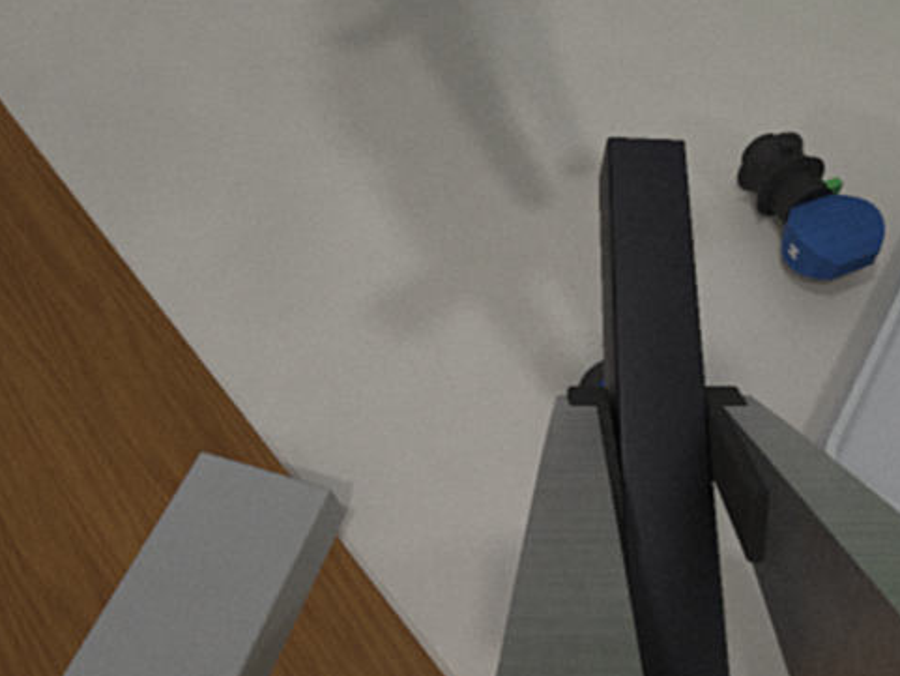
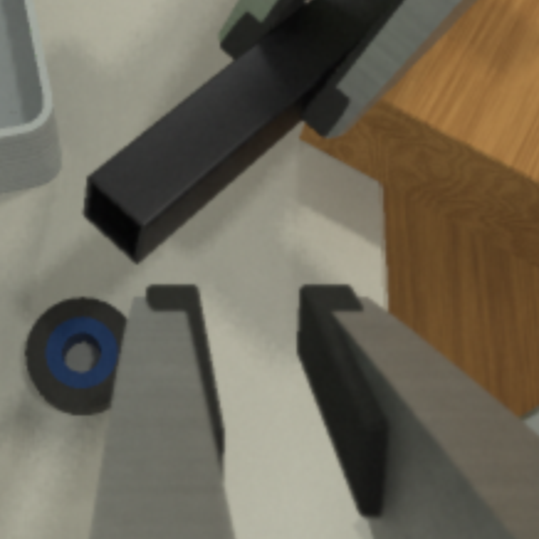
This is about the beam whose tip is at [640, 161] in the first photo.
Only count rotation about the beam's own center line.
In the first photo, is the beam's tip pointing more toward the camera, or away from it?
Away
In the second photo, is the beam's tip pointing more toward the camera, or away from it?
Toward
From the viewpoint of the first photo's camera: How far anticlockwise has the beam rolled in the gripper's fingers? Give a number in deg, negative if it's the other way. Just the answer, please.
-4.3
